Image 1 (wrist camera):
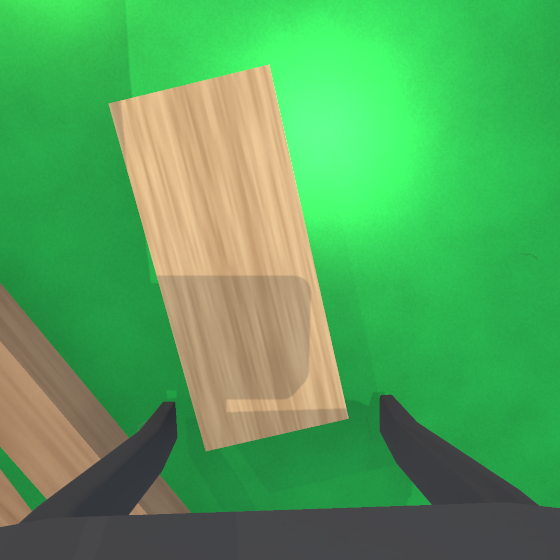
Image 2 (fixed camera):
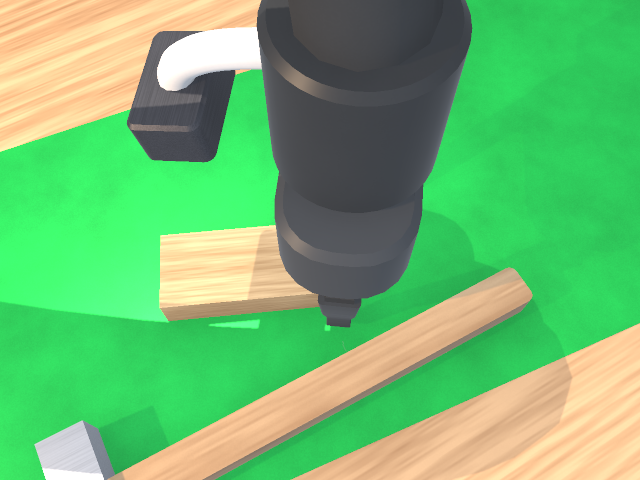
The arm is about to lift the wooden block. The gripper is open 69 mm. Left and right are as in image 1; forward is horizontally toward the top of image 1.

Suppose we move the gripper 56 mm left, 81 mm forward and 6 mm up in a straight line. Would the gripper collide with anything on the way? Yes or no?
Yes
